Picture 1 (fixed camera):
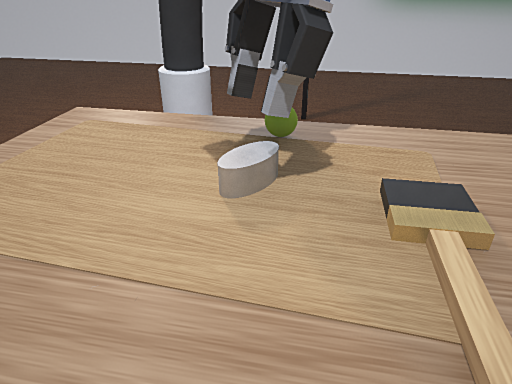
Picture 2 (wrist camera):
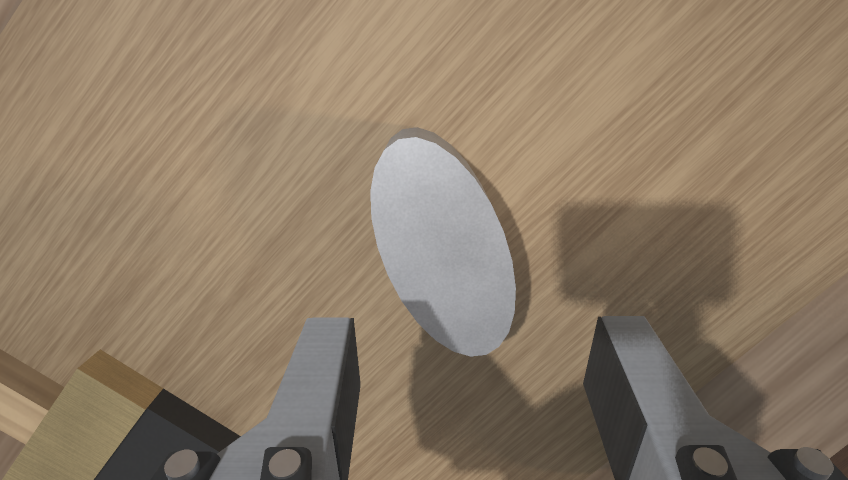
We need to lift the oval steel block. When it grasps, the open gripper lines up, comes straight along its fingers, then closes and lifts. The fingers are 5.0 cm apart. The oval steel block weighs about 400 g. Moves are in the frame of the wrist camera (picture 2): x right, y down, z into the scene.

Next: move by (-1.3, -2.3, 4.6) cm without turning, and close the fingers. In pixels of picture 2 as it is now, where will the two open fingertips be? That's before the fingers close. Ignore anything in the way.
(335, 242) and (500, 241)

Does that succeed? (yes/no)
no

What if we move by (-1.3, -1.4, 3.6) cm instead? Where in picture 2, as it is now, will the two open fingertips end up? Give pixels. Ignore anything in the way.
(328, 276) and (504, 275)
